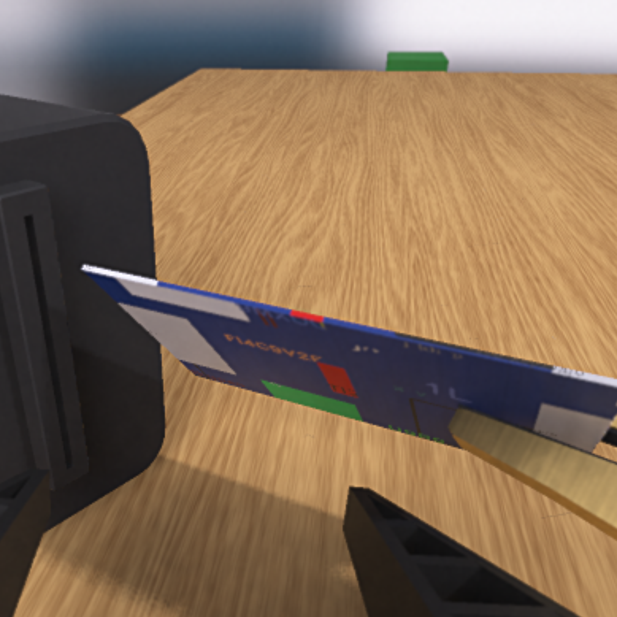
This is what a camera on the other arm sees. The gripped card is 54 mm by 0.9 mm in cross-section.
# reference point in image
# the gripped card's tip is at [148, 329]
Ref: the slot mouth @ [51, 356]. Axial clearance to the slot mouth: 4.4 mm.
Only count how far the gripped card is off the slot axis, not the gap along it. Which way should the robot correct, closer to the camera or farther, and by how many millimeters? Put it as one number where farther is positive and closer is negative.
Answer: -16.7 mm

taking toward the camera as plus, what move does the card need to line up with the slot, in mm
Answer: +16.7 mm

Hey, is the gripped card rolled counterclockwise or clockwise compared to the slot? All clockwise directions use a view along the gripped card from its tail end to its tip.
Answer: counterclockwise

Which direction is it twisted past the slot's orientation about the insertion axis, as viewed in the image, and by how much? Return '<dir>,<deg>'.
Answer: counterclockwise,43

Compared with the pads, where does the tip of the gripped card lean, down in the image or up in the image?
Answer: down

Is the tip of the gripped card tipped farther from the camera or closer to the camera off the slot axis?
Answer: closer

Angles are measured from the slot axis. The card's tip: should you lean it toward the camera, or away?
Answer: away

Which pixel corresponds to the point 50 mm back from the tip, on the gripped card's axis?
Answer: [377, 387]

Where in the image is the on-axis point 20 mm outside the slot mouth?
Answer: [118, 392]

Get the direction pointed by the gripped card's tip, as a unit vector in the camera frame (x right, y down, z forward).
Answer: [-0.87, -0.27, 0.41]

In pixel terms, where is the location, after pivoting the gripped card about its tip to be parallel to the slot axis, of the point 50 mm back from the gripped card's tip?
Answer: [347, 416]

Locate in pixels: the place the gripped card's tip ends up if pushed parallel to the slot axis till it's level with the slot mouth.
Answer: [134, 323]
